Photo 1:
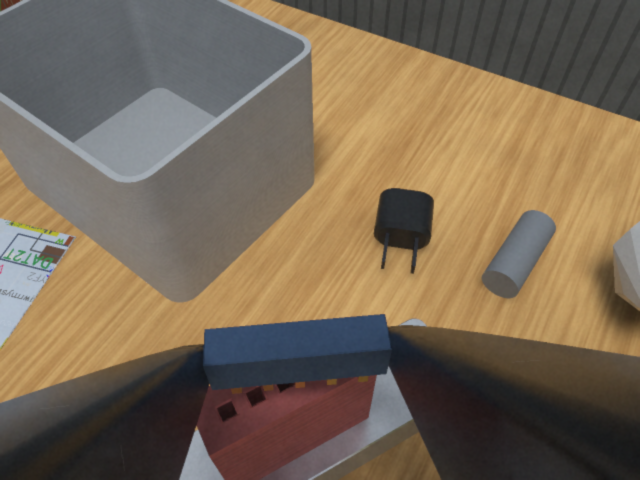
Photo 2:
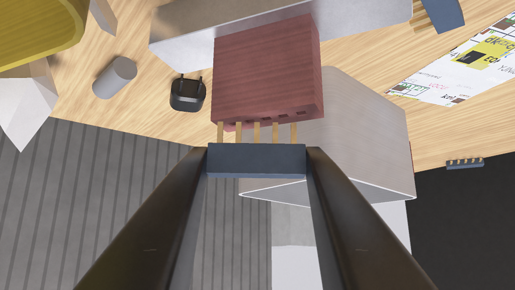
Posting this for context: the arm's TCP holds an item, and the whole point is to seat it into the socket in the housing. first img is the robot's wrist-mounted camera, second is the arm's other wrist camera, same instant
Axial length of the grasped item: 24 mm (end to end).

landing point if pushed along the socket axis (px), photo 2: (257, 117)
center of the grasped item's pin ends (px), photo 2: (257, 122)
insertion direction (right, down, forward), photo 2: [0.00, -0.95, 0.31]

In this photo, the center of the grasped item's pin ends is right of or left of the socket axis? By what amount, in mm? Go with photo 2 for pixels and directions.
left, 4.2 mm
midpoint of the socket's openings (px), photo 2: (266, 119)

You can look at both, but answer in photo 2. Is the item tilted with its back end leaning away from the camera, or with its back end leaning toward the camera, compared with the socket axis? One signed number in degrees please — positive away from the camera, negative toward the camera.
2

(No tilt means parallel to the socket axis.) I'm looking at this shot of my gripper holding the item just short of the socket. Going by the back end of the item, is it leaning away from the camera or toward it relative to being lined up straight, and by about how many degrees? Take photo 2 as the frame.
Away from the camera, 2°
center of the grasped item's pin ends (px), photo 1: (300, 383)
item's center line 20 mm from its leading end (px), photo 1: (297, 346)
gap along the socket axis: 2.5 mm

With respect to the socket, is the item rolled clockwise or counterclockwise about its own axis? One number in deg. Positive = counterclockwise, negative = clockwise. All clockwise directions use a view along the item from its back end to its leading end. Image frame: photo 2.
-23

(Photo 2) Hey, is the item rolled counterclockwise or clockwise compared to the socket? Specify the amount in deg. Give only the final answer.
clockwise, 23 degrees
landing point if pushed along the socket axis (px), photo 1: (300, 386)
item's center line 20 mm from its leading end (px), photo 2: (256, 167)

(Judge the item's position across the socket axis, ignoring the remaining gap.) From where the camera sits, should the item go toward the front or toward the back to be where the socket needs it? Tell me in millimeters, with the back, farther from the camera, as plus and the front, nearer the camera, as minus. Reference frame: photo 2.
+2.0 mm
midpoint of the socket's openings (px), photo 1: (283, 381)
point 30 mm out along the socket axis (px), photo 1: (274, 329)

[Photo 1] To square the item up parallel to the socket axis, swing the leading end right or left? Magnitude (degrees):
right, 1 degree

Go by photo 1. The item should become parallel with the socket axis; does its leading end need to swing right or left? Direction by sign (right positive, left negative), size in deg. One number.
1

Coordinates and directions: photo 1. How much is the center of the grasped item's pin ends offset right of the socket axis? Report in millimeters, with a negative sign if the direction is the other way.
4.1

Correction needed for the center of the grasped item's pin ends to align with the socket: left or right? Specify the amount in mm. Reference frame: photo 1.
left, 4.1 mm
